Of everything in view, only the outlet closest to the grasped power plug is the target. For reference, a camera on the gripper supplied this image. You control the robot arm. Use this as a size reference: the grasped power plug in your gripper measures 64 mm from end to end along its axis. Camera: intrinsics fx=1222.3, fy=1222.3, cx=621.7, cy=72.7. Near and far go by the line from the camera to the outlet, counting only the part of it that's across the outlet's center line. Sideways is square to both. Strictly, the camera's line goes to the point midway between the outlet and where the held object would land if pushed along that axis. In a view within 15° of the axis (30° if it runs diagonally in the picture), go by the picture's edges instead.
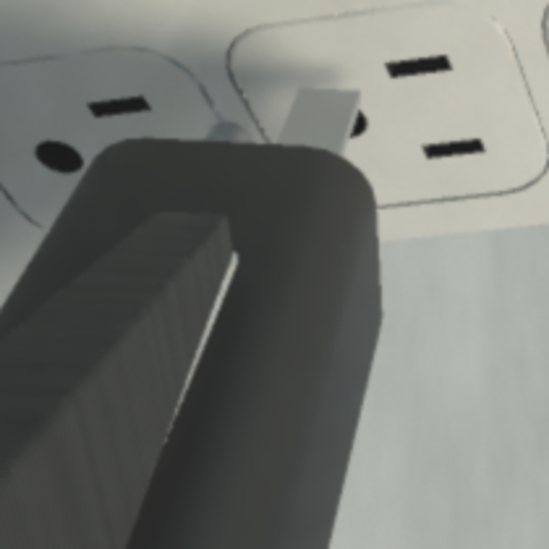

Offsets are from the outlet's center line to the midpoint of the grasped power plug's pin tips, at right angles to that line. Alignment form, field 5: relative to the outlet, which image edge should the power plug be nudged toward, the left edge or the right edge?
Right edge
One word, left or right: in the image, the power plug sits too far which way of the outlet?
left
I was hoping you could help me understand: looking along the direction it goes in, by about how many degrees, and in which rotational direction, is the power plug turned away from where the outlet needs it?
15.4° clockwise
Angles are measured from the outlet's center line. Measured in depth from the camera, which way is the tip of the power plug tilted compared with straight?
Away from the camera
